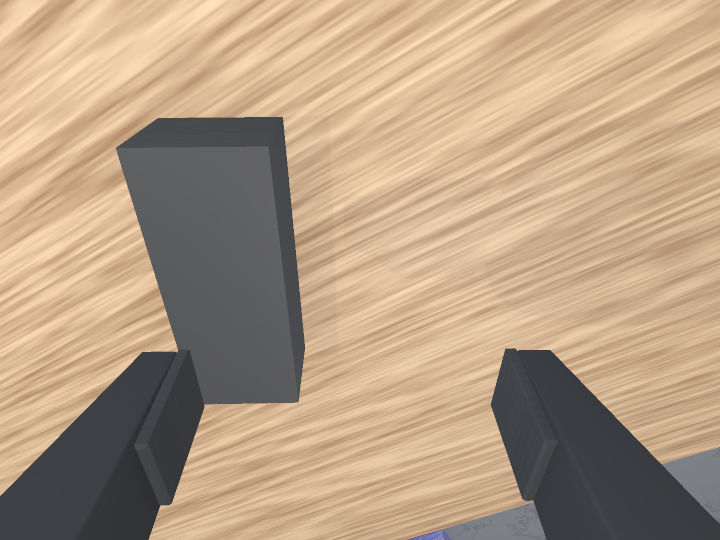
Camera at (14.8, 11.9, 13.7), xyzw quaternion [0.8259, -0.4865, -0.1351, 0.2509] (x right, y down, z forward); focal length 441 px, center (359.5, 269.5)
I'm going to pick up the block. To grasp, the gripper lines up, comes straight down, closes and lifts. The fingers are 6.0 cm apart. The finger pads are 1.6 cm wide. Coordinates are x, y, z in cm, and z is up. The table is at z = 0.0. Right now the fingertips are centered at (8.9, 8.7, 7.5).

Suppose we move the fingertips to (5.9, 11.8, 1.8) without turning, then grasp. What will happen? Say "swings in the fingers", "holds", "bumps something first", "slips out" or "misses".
holds

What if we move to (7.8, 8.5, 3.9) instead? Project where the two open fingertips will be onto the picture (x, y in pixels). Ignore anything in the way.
(227, 311) and (441, 311)

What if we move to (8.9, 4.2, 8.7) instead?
(397, 498) and (685, 495)

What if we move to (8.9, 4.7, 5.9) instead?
(371, 383) and (602, 382)

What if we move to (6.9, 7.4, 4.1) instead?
(252, 351) and (456, 350)

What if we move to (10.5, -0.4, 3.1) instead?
(527, 340) and (709, 339)

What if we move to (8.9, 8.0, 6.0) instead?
(247, 342) and (504, 341)

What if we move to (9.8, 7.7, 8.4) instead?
(252, 407) and (585, 404)
